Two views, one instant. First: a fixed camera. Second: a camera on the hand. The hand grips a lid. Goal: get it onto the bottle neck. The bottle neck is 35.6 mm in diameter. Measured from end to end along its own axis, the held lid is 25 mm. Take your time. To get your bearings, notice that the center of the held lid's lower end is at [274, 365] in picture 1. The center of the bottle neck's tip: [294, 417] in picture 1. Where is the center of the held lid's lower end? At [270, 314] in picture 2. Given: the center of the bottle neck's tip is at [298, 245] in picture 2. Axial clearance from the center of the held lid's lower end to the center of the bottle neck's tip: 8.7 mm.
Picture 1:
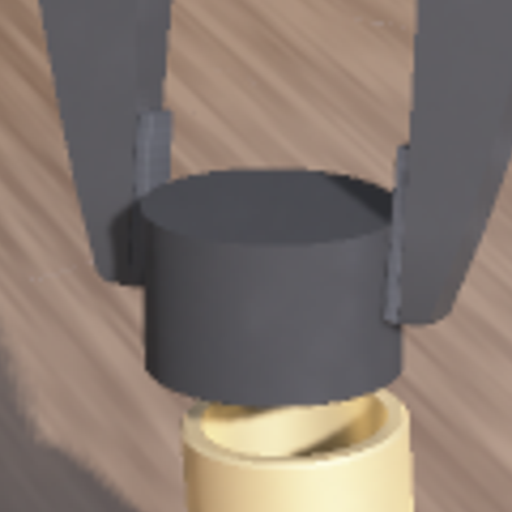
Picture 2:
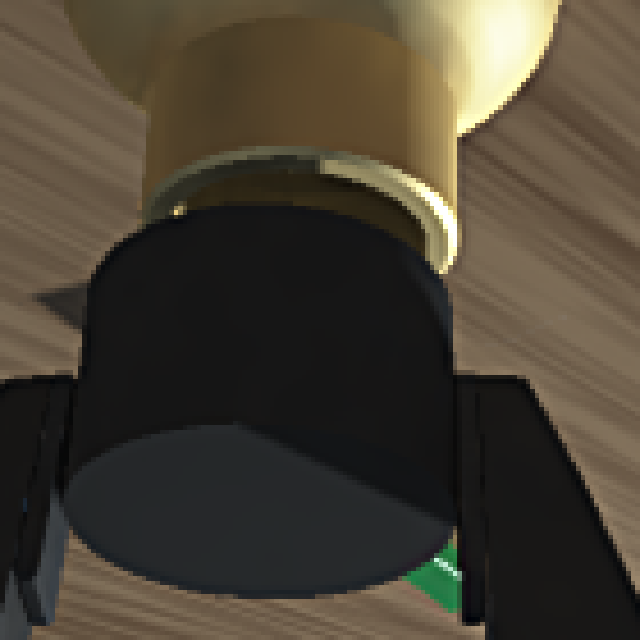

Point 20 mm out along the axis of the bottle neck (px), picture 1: [286, 297]
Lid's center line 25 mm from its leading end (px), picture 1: [272, 208]
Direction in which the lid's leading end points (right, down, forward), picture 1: [-0.04, 0.89, 0.46]
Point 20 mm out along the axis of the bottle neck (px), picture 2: [290, 406]
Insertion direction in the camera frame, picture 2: [0.02, -0.92, 0.40]
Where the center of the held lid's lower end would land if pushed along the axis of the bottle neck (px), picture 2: [274, 246]
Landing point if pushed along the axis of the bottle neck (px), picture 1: [277, 416]
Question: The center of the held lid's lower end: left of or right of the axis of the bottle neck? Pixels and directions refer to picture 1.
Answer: Left
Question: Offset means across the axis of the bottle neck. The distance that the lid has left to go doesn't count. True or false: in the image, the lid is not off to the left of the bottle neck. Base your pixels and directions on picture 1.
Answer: False
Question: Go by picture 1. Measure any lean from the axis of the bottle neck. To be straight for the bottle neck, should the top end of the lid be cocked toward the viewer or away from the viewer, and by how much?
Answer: Toward the viewer, 4°
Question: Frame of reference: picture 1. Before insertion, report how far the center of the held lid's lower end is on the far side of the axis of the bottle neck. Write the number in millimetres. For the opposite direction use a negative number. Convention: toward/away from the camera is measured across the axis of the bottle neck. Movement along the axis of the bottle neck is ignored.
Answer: 1
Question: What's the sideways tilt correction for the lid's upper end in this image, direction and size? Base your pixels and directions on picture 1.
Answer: Left, 3°
